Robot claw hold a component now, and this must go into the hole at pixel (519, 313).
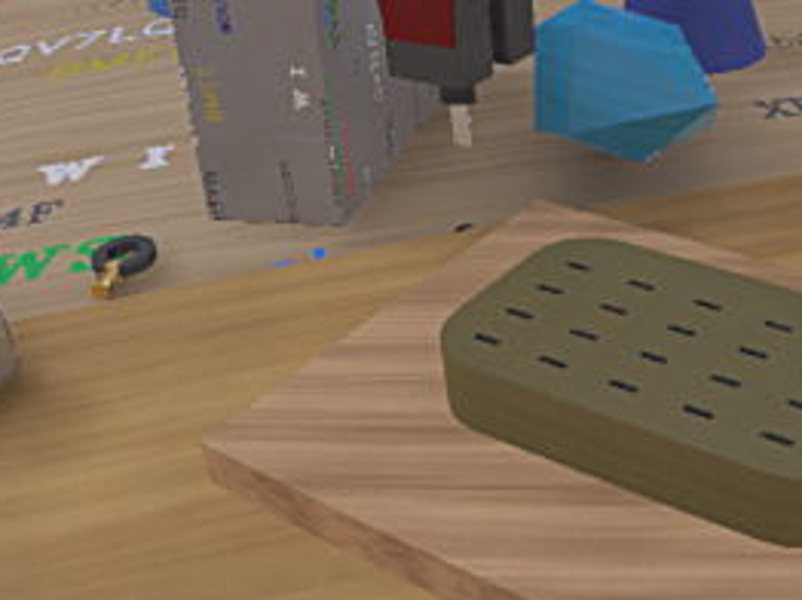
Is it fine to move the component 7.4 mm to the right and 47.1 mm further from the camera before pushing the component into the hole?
No. That move goes the wrong way. Swing the component's top 2.4 degrees to the right and 4.5 degrees nearer to the camera, pivoting on its tip. Move the component 7.4 mm to the right and 47.1 mm nearer to the camera. Then push it straight in.

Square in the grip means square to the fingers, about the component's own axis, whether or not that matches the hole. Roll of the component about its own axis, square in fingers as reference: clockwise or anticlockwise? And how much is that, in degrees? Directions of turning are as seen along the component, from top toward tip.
Unclear from this view: probably between 36.0 degrees clockwise and 15.0 degrees anticlockwise. A closer look or another angle would help.

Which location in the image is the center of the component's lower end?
(464, 144)

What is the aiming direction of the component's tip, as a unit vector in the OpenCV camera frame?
[0.08, 0.86, 0.50]

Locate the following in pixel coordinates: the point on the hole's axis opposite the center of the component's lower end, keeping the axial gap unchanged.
(514, 256)

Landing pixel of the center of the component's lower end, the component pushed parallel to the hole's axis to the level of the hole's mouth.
(468, 194)
